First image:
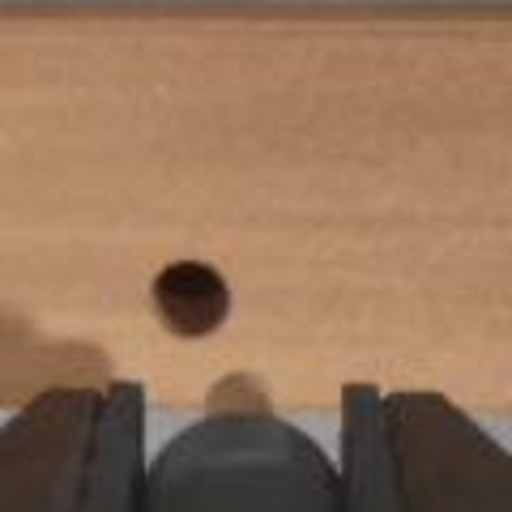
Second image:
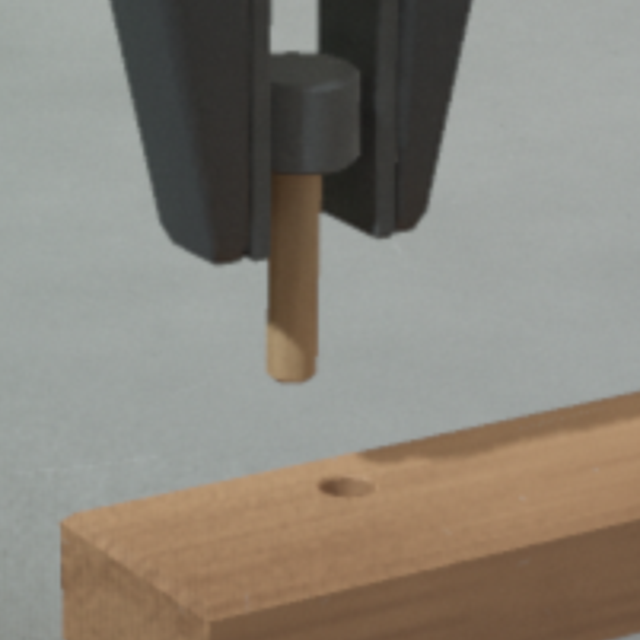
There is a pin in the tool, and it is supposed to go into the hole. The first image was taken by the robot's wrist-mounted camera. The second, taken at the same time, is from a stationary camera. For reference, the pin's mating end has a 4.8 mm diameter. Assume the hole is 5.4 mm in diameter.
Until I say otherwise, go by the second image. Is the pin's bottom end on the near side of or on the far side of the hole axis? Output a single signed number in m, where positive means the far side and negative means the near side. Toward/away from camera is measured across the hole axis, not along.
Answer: 0.0017
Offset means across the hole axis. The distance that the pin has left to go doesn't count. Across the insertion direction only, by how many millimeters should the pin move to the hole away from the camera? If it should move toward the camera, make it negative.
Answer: -1.7 mm
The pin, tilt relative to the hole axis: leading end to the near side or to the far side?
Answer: Far side
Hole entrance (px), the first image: x=187, y=300
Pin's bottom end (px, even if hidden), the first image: x=240, y=406
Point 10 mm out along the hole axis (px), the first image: x=183, y=340
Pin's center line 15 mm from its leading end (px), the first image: x=241, y=476
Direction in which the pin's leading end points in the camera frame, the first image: [0.01, -0.18, 0.98]
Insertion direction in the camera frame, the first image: [0.01, -0.21, 0.98]
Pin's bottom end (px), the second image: x=291, y=377
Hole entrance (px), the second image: x=347, y=485
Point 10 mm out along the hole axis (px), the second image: x=348, y=384
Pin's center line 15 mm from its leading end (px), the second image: x=294, y=222
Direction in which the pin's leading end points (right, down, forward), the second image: [-0.03, 0.89, 0.45]
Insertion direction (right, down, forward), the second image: [-0.02, 0.91, 0.42]
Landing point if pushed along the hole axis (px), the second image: x=291, y=478
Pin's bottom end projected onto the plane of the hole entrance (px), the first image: x=241, y=362
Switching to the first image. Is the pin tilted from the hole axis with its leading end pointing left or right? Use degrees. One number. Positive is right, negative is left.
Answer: -0.2
